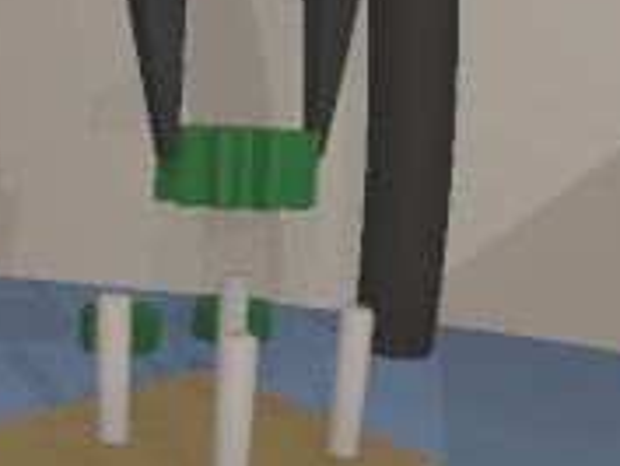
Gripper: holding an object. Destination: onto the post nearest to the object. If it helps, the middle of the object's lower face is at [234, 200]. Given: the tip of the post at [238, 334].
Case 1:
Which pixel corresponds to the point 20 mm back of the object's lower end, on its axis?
[237, 137]

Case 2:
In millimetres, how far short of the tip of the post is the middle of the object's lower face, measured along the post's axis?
44.3 mm

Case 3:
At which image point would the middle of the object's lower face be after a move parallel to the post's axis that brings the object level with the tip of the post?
[228, 335]
